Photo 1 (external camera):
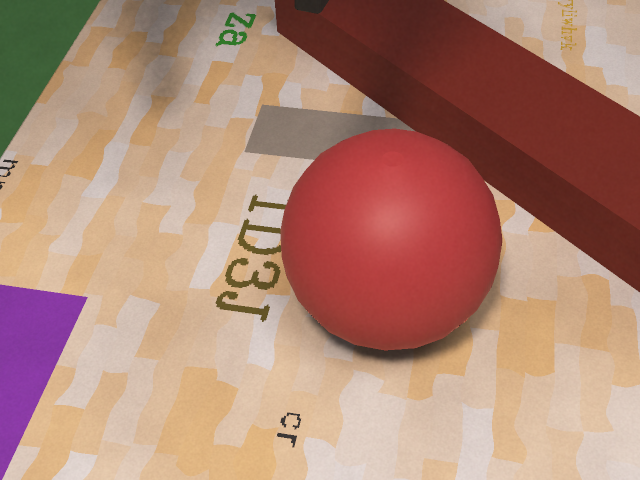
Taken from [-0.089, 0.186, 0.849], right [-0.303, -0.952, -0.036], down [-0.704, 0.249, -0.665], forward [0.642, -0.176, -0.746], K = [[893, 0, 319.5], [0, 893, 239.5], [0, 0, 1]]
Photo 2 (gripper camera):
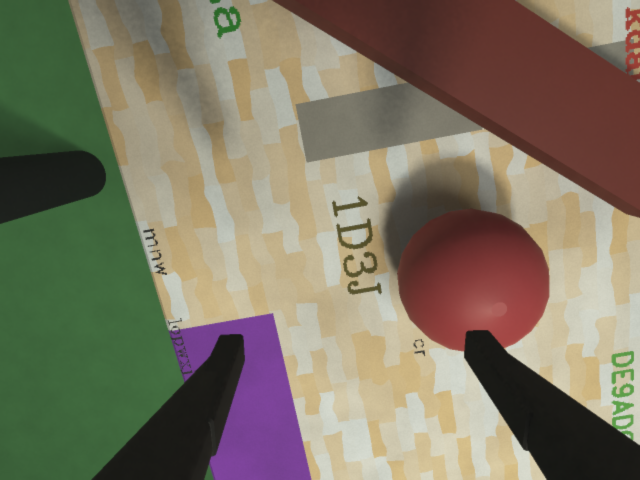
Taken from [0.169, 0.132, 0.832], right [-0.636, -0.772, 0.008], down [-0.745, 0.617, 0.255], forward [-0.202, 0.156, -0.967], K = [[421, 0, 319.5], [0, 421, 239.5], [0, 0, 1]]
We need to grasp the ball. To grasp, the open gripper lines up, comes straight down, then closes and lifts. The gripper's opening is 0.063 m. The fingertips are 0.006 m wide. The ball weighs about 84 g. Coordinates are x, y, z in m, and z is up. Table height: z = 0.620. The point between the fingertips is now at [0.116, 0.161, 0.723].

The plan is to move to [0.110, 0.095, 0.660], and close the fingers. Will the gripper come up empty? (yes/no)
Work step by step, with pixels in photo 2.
Open fingertips: [400, 187] and [553, 185]
Their height above the table: 0.040 m
Way in: clear.
Between the pads: nothing. They close 0.010 m to the side of it.
Answer: yes
